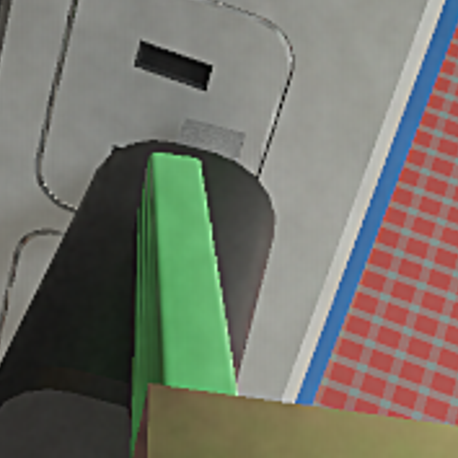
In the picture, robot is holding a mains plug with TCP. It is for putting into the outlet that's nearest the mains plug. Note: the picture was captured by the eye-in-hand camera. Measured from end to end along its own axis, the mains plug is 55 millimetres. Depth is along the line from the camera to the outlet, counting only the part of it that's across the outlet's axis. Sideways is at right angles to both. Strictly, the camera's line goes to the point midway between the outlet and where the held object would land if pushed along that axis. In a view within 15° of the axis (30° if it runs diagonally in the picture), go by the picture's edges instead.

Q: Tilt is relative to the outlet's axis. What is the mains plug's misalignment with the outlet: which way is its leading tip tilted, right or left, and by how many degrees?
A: Left, 4 degrees
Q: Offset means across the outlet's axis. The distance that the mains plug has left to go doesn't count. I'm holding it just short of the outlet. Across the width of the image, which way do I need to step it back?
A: To the left.
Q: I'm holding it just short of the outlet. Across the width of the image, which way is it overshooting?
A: To the right.
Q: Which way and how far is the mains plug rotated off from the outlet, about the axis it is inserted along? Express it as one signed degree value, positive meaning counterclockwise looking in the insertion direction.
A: +4°
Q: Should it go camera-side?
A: Yes.
